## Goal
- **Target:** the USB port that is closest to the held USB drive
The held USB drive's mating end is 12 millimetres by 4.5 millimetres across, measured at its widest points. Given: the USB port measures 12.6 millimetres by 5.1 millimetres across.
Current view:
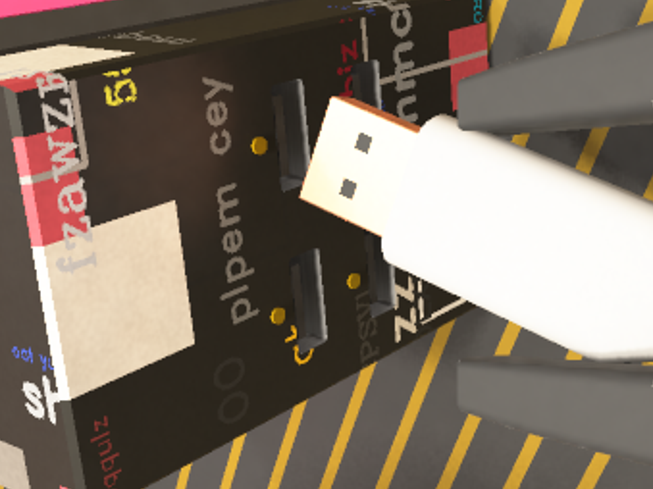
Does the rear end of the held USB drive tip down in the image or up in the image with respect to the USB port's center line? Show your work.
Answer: Leading end at [325, 147]
30 mm back along its center line: [559, 252]
If it were straight, that would be at [551, 182]
The difference has a component of 69.7 px down in the image
At about 10.06 px/mm, that's 69.7 / 10.06 = 6.9 mm
Its rear end leans asin(6.9 / 30) = 13° that way, so its leading end points up in the image
So: down
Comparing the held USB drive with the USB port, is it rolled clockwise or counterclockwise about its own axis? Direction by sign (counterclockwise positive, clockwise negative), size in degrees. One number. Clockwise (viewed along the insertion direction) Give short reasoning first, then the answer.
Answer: Across its leading end, its midline runs from [308, 197] to [341, 96]
Matched to the USB port, that would run from [318, 195] to [332, 97]
So it's rolled about 17° clockwise
So: -17
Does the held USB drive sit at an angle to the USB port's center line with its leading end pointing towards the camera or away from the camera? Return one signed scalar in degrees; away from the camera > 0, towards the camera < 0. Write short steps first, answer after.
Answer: If it were straight, the held USB drive would be seen about 47° from end-on
It's seen about 59° from end-on
Its rear end leans 59 - 47 = 12° away from the camera, so its leading end points towards the camera
So: -12
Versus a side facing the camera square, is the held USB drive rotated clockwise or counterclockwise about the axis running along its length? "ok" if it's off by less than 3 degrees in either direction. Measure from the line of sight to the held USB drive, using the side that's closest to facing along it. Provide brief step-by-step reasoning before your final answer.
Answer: Across its leading end, its midline runs from [308, 197] to [341, 96]
Square to the camera, that would run from [303, 196] to [347, 97]
So it's rolled about 12° counterclockwise
So: counterclockwise
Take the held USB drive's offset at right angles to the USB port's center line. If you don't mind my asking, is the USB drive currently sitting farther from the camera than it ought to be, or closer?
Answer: closer
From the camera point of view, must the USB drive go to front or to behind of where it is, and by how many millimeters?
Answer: To behind, 3.7 mm
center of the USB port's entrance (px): [291, 135]
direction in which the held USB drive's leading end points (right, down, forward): [-0.85, -0.39, 0.36]
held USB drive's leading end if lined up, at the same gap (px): [348, 143]
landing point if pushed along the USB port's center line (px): [268, 138]
